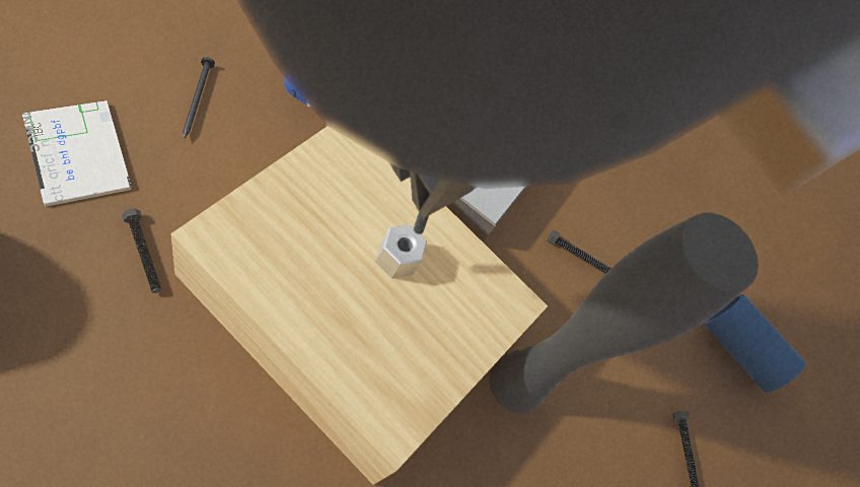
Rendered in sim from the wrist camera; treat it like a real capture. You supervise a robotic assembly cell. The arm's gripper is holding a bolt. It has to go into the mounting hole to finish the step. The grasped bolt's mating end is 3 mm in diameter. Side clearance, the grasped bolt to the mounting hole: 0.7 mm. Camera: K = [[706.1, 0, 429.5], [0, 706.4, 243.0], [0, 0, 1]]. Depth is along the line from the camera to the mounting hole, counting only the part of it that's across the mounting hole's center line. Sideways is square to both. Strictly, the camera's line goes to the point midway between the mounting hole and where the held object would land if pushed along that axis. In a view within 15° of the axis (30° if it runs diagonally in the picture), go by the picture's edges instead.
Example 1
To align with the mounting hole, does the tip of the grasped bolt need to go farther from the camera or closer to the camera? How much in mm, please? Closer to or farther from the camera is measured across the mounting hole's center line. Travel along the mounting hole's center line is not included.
closer, 1.6 mm
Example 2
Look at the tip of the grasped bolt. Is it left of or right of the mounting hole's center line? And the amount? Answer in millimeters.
right, 1.1 mm
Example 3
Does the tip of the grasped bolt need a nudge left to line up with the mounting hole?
yes
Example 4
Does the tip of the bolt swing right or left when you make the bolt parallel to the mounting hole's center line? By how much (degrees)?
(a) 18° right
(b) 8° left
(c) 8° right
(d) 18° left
b
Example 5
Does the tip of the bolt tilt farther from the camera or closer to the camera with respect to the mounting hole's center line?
closer
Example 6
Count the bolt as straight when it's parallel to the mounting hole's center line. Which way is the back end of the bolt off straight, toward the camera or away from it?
Away from the camera, by 12°.
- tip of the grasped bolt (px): (418, 230)
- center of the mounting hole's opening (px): (405, 243)
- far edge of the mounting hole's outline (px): (409, 237)
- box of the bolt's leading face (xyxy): [412, 226, 423, 234]
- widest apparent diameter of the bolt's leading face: 11 px
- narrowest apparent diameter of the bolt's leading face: 8 px
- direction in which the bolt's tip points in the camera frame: [-0.23, 0.63, 0.74]
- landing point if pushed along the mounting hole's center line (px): (411, 241)
